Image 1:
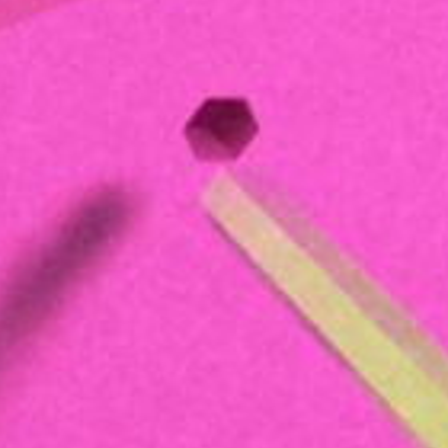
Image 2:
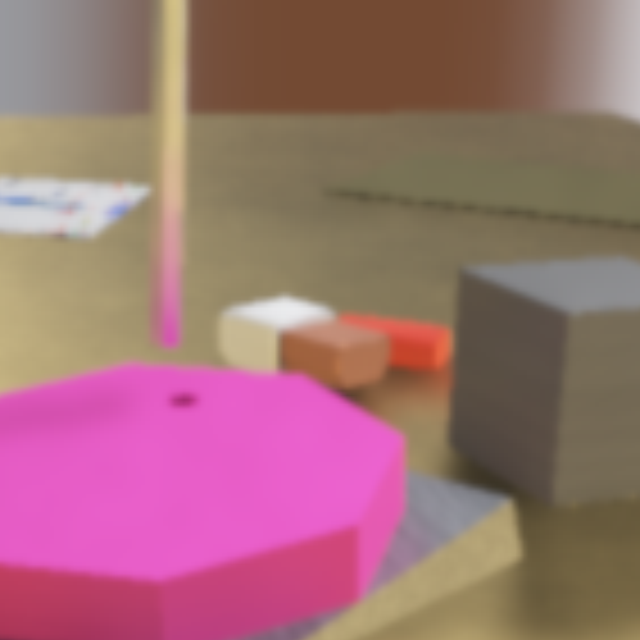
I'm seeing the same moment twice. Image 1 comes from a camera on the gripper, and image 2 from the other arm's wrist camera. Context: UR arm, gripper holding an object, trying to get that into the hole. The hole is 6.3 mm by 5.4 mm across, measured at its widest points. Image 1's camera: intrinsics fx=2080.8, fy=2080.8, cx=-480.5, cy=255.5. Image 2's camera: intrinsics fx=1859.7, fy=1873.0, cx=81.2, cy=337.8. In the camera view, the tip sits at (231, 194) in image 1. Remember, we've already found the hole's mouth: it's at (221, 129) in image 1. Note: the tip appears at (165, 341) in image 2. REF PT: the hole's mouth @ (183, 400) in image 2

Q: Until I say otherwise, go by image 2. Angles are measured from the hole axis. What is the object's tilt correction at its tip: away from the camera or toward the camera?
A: The tip needs 7° toward the camera.
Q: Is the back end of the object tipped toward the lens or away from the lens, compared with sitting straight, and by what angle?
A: Toward the lens, 7°
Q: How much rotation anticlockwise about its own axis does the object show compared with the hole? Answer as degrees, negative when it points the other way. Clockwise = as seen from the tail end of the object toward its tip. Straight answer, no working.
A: 0
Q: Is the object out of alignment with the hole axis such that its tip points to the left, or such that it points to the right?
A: left
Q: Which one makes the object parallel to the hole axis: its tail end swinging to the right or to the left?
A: left
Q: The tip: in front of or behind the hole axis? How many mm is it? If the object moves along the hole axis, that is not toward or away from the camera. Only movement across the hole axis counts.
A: behind, 1 mm
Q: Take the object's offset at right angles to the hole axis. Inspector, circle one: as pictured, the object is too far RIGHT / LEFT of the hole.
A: Left
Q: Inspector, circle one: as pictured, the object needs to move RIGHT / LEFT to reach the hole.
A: Right
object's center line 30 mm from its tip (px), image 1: (440, 408)
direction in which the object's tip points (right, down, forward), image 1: [-0.14, -0.47, 0.87]
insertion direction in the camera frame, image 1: [0.00, -0.43, 0.90]
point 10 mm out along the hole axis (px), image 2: (179, 345)
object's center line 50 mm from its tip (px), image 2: (168, 58)
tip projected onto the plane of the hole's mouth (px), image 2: (169, 399)
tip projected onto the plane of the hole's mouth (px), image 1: (190, 140)
